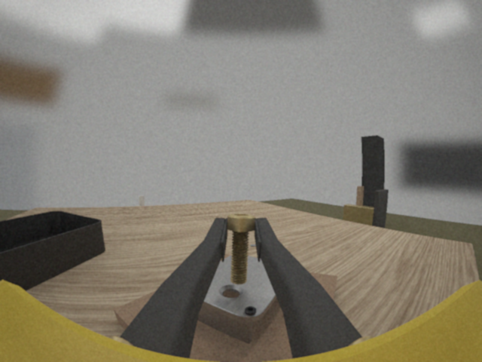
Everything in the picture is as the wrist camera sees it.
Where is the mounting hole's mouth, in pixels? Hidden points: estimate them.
(231,291)
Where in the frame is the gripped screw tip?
(238,281)
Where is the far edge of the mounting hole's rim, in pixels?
(231,286)
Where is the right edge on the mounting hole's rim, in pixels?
(239,291)
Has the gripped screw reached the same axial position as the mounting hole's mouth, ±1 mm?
No
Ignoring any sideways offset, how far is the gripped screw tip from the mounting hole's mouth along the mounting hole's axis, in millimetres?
6 mm
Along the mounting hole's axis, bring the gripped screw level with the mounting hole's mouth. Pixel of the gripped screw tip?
(238,289)
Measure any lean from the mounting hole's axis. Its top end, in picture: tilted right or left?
right
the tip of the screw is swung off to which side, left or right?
left
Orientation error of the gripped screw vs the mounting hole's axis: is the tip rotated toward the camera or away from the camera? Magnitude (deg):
Toward, 6 degrees
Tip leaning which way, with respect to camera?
Toward the camera.
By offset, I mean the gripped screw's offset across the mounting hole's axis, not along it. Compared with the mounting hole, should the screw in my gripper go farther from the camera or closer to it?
It should go closer to the camera.
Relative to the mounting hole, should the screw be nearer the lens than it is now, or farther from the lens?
Nearer
